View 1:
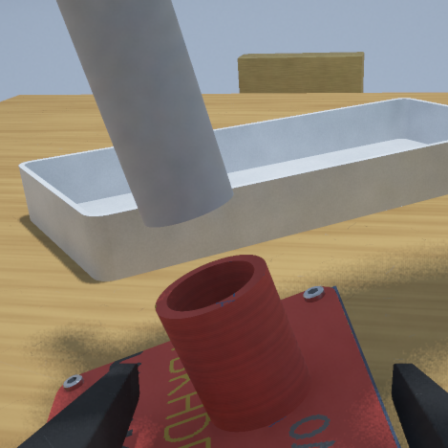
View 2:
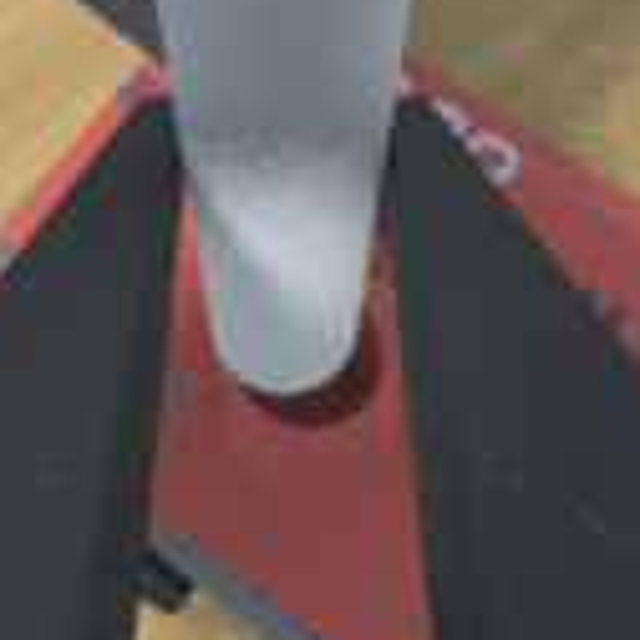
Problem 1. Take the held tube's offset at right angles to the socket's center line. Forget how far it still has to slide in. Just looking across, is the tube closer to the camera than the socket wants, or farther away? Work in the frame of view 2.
closer
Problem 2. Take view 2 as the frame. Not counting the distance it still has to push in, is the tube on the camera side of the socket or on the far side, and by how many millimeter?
On the camera side, 0.8 mm.
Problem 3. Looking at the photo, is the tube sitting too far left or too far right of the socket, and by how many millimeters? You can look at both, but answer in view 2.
Too far left, 3.3 mm
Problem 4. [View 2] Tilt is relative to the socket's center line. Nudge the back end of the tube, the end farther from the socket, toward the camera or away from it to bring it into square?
Away from it
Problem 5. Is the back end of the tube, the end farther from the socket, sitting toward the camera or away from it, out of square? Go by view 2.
Toward the camera
